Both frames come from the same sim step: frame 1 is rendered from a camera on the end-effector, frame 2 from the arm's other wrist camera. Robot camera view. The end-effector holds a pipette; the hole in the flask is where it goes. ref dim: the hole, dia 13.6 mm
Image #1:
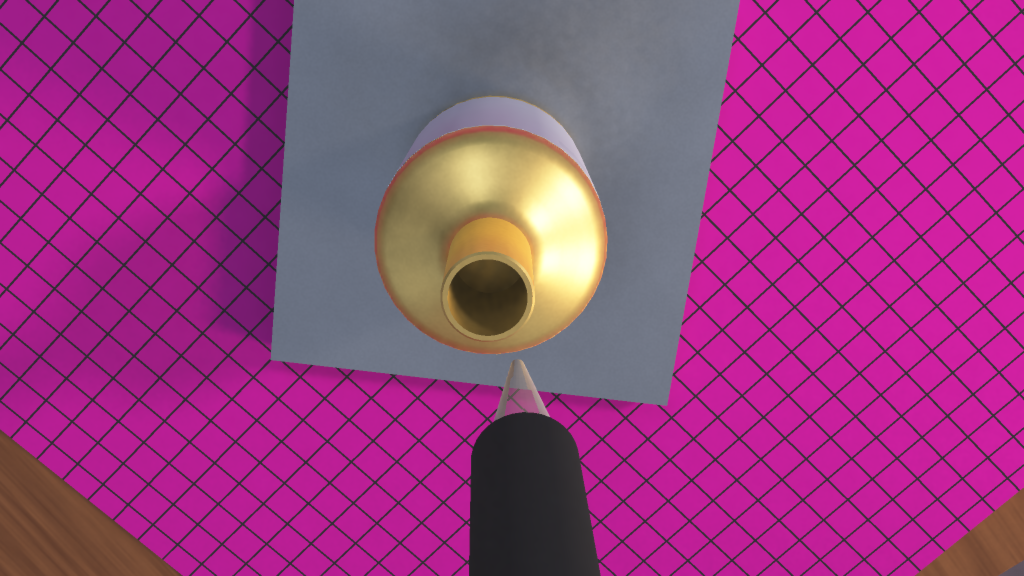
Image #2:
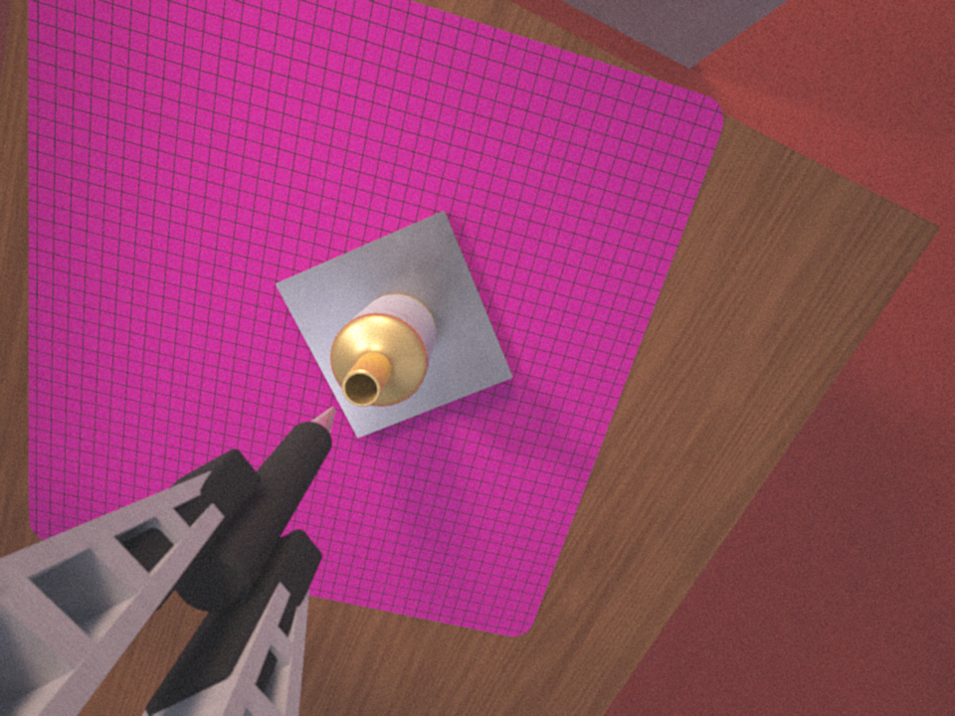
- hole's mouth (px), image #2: (361,388)
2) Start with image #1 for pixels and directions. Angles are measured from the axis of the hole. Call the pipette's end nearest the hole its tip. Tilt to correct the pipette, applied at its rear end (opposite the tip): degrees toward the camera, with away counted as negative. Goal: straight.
4°
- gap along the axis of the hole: 0.032 m
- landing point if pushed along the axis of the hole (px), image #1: (515,299)
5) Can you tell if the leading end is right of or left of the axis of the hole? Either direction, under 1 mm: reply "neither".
right
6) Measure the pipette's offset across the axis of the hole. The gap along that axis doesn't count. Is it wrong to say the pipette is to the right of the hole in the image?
No
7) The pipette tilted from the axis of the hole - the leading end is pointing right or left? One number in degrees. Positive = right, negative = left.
-1
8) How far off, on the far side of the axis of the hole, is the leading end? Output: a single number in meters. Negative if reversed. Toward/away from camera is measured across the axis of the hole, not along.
0.000
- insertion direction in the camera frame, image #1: [-0.01, -0.28, 0.96]
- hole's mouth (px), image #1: (487,298)
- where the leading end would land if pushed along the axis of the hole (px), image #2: (355,379)
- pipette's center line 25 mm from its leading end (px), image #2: (312,438)
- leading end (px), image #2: (332,409)
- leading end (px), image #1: (517,365)
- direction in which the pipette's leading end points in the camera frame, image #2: [-0.06, -0.23, 0.97]
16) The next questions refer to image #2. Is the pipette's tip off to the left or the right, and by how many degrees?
The left, 3°
